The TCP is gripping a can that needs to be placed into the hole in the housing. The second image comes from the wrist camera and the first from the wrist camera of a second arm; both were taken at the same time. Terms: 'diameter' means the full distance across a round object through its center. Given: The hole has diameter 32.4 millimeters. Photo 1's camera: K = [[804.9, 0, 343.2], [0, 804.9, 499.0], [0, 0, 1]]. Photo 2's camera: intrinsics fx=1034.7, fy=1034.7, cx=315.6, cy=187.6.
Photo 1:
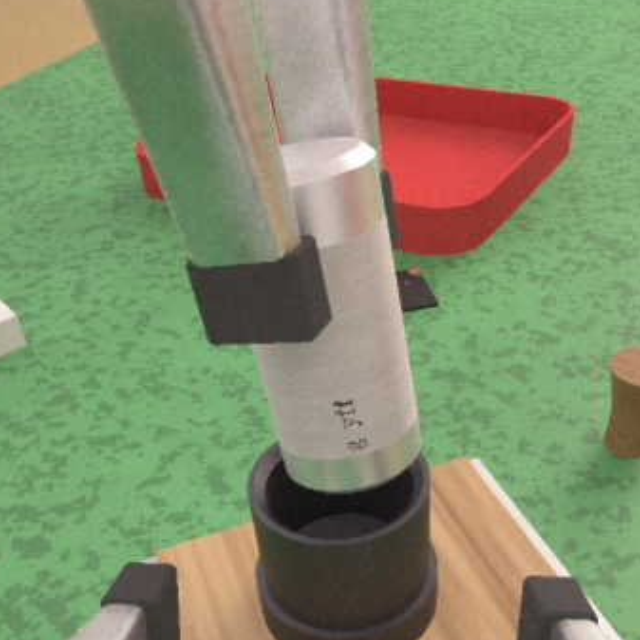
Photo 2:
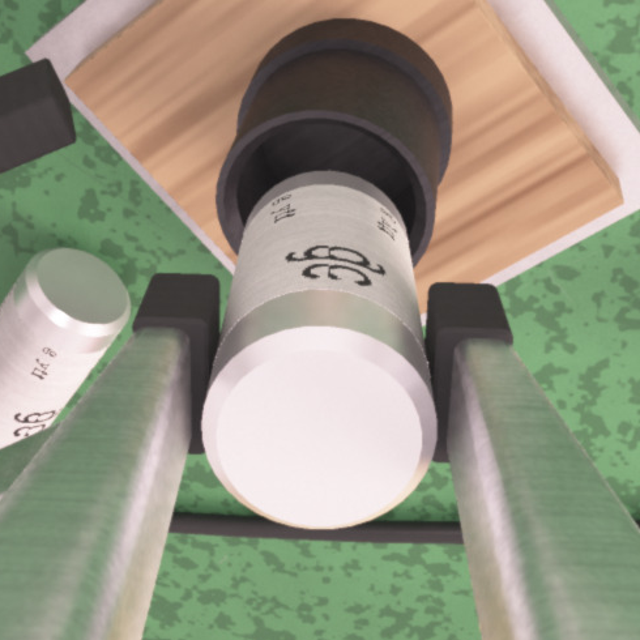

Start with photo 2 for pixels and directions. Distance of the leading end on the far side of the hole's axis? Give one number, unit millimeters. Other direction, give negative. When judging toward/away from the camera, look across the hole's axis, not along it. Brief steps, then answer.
Photo 2: leading end at (325, 244), hole at (323, 210)
Photo 1: leading end at (354, 459), hole at (338, 478)
Let g be the gap along the axis, d the offset away from photo 2's camera, and s the offset to the right in photo 2
s ≈ 1.7 mm
In photo 2 it looks 5.6 mm out along the axis: 0.53 g + 0.85 d - 0.01 s = 5.6
In photo 1 it looks 3.5 mm out along the axis: 0.75 g - 0.38 d + 0.55 s = 3.5
Solving: g = 5.1 mm, d = 3.4 mm
Answer: 3.4
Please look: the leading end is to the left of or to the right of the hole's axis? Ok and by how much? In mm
right, 1.7 mm
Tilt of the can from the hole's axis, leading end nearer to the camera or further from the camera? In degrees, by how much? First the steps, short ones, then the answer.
If it were straight, the can would be seen about 34° from end-on
It's seen about 23° from end-on
Its tail end leans 34 - 23 = 11° nearer to the camera, so its leading end points further from the camera
Answer: further, 11°
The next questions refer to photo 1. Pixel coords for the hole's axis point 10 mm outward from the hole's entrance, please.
(335, 442)
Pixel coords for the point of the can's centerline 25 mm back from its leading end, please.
(331, 349)
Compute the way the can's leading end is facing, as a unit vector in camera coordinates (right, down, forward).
[0.19, 0.82, 0.54]
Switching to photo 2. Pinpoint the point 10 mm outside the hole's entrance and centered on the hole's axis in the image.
(315, 240)
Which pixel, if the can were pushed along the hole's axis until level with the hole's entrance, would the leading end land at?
(329, 228)
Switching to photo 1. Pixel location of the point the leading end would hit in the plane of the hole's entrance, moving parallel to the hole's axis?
(356, 478)
